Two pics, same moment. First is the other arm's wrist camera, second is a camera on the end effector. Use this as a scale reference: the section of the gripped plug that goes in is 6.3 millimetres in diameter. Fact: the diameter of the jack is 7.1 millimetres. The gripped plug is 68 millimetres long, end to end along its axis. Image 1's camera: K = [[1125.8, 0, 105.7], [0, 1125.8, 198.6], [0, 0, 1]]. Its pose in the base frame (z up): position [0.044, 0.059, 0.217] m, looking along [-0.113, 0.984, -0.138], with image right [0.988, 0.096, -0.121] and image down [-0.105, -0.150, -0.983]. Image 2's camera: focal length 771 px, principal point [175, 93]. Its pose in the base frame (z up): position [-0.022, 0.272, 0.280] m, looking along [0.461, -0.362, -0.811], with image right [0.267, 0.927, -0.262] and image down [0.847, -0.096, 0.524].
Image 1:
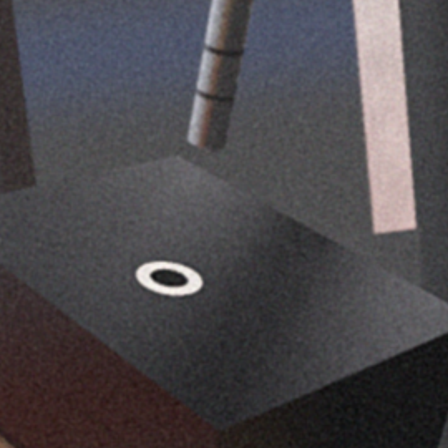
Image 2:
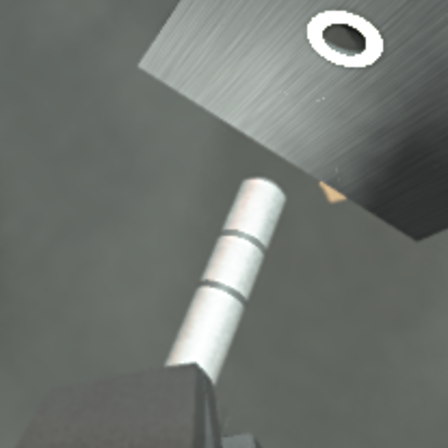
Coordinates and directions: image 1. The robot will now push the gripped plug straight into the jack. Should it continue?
No. Move the gripped plug 2 mm to the left and 3 mm further from the camera. Then slide it straight in.
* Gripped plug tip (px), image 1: [206, 147]
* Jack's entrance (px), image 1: [169, 278]
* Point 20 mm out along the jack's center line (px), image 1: [186, 175]
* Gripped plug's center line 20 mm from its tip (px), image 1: [227, 29]
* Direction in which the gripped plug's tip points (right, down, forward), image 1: [-0.14, 0.91, 0.39]
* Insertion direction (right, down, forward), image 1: [-0.12, 0.90, 0.42]
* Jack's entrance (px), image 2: [344, 39]
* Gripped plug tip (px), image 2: [265, 187]
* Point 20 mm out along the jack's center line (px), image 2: [301, 140]
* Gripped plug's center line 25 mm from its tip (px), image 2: [197, 355]
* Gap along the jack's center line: 27 mm
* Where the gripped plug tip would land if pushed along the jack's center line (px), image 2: [326, 49]
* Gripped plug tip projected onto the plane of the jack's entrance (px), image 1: [181, 289]
